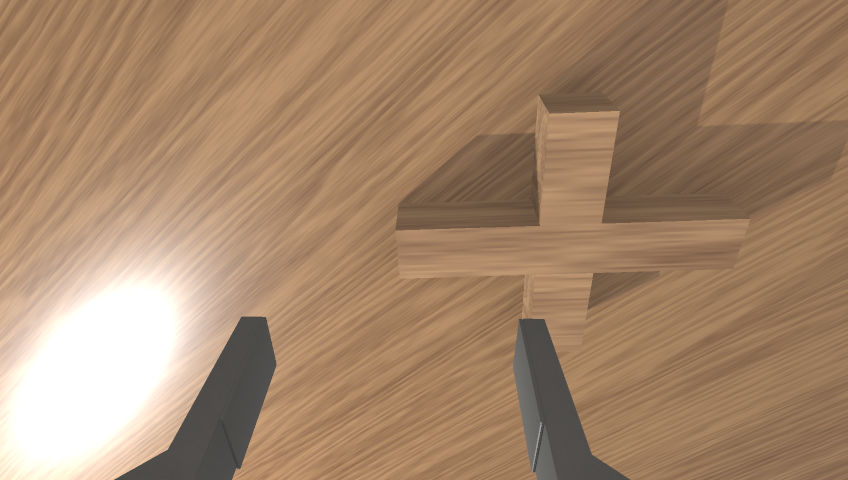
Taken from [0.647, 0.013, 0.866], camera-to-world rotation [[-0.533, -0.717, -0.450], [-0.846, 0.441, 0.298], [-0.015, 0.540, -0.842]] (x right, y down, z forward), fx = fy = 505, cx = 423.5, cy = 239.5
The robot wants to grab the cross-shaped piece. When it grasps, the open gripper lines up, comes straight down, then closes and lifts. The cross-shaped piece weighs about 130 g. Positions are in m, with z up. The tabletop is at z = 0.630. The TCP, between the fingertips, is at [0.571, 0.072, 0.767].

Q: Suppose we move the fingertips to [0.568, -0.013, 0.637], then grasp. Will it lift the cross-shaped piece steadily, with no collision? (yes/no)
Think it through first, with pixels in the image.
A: Open fingertips: [503, 61] and [652, 61]
Their height above the table: 0.007 m
Way in: clear.
Between the pads: nothing. They close 0.007 m to the side of it.
Answer: no

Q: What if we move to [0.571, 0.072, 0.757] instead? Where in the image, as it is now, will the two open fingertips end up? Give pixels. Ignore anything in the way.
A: [281, 315] and [510, 317]
